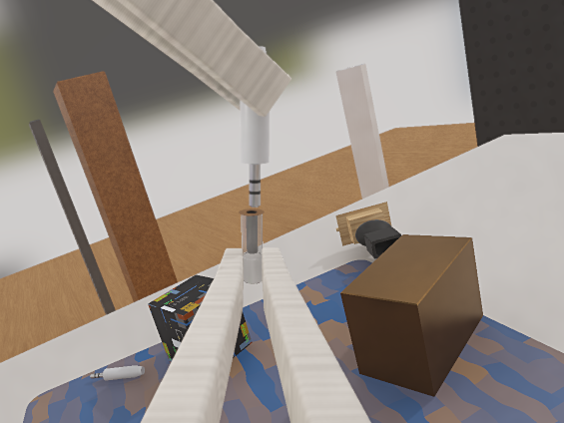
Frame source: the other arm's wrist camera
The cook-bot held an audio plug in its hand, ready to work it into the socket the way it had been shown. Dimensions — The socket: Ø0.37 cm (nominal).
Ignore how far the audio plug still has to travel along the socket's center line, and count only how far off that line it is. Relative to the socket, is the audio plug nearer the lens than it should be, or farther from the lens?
Nearer
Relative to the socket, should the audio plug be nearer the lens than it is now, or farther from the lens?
Farther
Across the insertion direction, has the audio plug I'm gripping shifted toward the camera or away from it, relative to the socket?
It has shifted toward the camera.
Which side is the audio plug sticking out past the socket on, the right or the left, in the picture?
right
